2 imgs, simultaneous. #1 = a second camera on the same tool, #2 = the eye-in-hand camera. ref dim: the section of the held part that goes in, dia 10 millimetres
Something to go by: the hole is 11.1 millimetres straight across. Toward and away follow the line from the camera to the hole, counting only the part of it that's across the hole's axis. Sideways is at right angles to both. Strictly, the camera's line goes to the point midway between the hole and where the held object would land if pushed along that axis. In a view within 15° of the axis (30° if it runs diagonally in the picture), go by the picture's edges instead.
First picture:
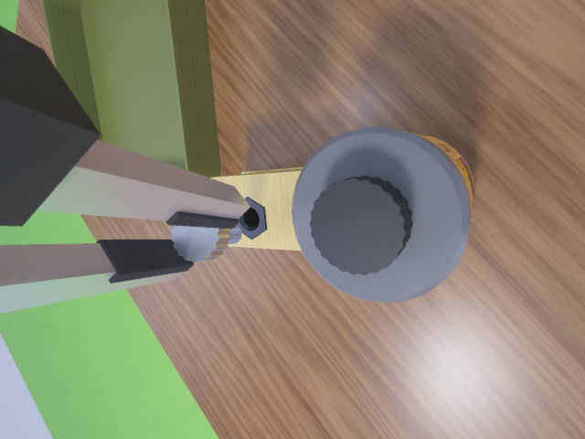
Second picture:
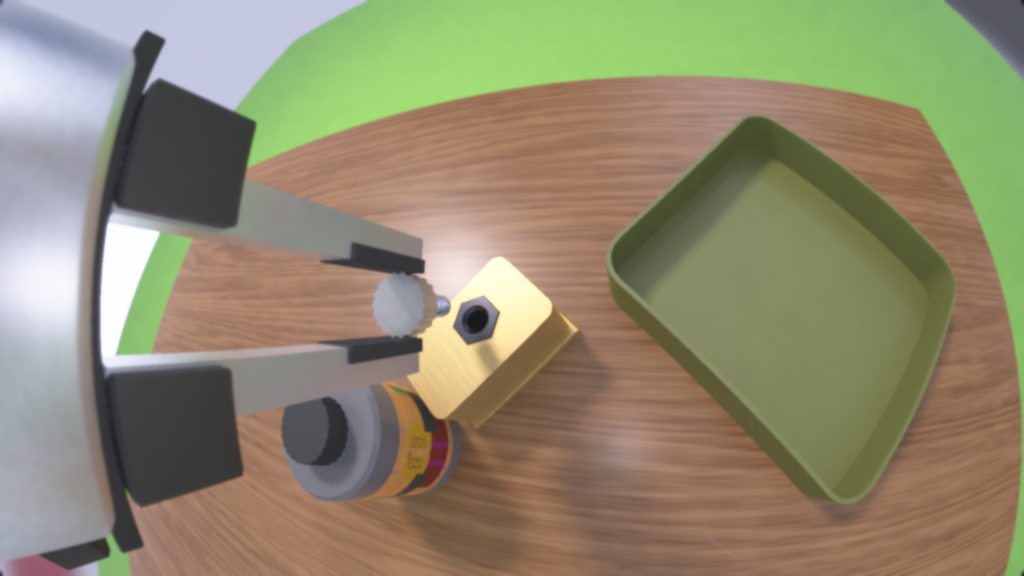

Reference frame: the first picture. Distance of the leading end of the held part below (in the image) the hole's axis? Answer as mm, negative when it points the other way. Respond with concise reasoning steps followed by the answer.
Leading end at [234, 234], hole at [248, 218]
Gap along the axis ≈ 21.0 mm
Pushed straight in, it lands at [255, 226]
Its miss has a component of 9.4 px toward the bottom of the picture
Scale that way ≈ 1.66 px/mm
Offset = 9.4 / 1.66 = 5.7 mm
Answer: +5.7
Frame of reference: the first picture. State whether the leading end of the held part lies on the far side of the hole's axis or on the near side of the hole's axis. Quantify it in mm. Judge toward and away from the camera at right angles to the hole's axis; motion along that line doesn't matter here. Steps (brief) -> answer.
The first picture: leading end at [234, 234], hole at [248, 218]
The second picture: leading end at [442, 306], hole at [475, 319]
Let g be the gap along the axis, d the offset away from the first picture's camera, and s the offset downward in the first picture
s ≈ 5.7 mm
In the first picture it looks 10.4 mm out along the axis: 0.61 g + 0.79 d - 0.02 s = 10.4
In the second picture it looks 3.2 mm across the axis (down is positive): -1.0 d + 0.07 s = 3.2
Solving: g = 20.9 mm, d = -2.8 mm
Answer: Near side, 2.8 mm
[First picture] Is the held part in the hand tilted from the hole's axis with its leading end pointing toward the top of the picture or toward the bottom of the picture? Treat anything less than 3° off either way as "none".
Down
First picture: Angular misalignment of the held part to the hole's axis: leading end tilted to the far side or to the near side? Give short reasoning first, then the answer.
Leading end at [234, 234]
30 mm back along its center line: [201, 234]
If it were straight, that would be at [192, 251]
The difference has a component of 11.6 px to the near side
At about 1.58 px/mm, that's 11.6 / 1.58 = 7.3 mm
Its rear end leans asin(7.3 / 30) = 14° that way, so its leading end points to the far side
Answer: Far side
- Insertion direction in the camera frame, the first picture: [0.45, -0.20, 0.87]
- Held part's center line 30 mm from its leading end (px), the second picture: [405, 305]
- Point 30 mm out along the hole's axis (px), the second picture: [443, 299]
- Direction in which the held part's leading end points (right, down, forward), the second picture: [0.30, 0.06, 0.95]
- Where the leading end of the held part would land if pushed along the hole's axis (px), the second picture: [463, 319]
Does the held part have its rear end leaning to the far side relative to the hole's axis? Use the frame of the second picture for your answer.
No
